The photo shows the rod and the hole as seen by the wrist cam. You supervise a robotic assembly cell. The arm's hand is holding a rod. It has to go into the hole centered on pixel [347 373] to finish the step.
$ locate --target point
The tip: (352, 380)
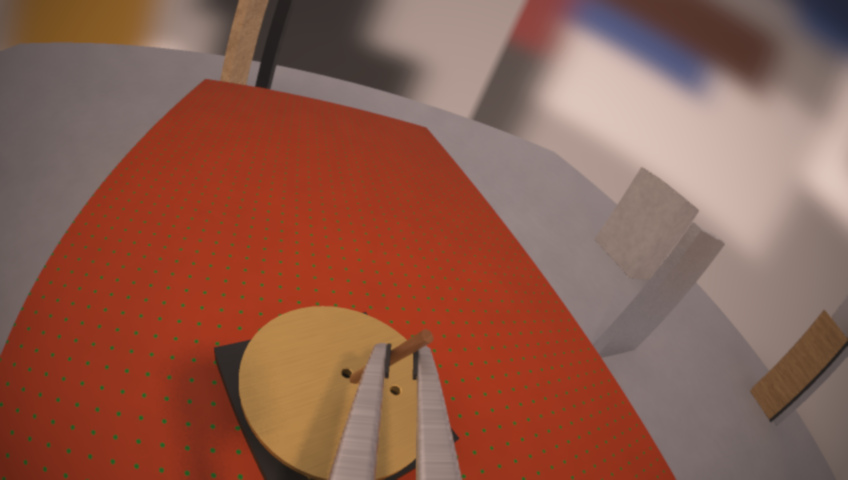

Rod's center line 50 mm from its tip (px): (410, 346)
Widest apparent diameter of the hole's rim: 11 px
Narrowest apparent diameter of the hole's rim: 9 px
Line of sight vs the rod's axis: 36 deg
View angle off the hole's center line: 34 deg
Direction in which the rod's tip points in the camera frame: [-0.64, 0.57, 0.52]
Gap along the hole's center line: 13.9 mm
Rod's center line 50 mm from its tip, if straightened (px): (378, 322)
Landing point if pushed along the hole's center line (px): (346, 392)
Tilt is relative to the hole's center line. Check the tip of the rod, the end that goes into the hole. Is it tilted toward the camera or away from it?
Away from it
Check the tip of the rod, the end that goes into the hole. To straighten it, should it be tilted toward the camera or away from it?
Toward the camera
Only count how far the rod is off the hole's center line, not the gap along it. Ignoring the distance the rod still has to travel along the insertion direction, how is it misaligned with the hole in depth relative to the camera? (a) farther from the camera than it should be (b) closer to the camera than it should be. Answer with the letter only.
b
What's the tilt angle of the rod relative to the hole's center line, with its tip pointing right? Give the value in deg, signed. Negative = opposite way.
-20
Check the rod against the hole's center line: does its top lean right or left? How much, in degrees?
Right, 20 deg
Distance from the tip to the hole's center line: 13.3 mm
